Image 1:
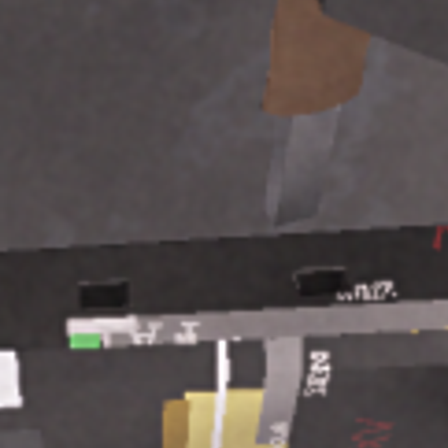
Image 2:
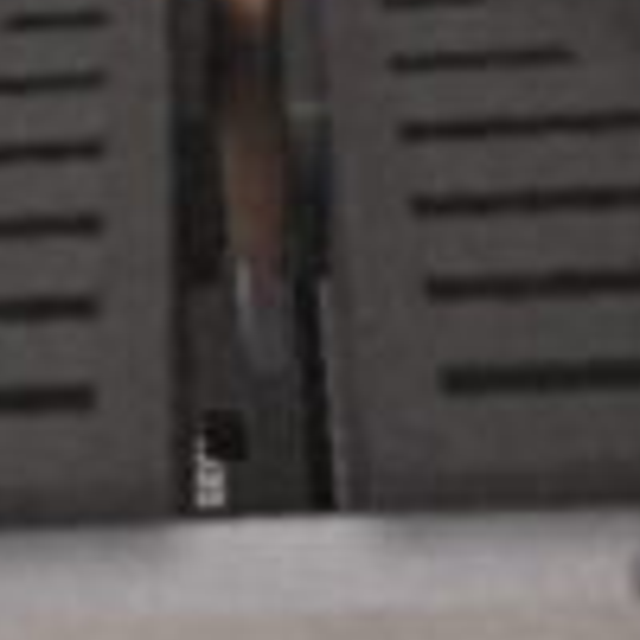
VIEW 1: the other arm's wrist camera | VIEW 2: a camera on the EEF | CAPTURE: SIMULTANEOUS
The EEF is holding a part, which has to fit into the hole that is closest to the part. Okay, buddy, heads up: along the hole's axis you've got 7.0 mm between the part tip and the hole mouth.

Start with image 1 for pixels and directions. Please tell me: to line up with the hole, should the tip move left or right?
Right

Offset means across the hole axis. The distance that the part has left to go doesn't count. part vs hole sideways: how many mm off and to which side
4 mm, left

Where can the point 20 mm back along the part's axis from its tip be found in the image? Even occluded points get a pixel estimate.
(319, 50)

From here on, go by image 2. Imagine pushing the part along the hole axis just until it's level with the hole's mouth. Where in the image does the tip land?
(262, 394)

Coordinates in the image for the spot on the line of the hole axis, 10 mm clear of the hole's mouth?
(226, 365)

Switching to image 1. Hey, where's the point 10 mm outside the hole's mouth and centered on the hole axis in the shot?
(337, 212)

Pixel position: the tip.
(289, 212)

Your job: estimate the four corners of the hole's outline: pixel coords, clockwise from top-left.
(294, 271), (344, 268), (351, 292), (300, 295)

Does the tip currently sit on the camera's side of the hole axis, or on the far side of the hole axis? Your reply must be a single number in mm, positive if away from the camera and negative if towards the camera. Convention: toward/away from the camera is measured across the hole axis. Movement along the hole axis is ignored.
2

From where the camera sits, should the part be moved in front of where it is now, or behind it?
in front

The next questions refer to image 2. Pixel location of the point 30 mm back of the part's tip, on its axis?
(249, 110)

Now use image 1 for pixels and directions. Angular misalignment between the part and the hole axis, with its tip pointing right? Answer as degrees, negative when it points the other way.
-1

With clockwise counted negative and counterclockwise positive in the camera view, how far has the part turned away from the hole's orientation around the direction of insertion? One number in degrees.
+15°

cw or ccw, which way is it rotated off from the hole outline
ccw

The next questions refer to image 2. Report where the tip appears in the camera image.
(263, 348)

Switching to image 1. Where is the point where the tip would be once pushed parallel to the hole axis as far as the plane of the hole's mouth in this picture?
(282, 259)

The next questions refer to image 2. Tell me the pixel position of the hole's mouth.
(226, 431)

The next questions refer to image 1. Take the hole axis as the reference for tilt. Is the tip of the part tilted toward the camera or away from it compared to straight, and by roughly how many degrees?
Away from the camera, 2°

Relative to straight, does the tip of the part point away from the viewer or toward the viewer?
away

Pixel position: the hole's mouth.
(322, 281)

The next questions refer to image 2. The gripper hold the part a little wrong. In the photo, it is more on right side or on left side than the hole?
Right side

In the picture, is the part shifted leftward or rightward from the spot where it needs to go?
It's shifted rightward.
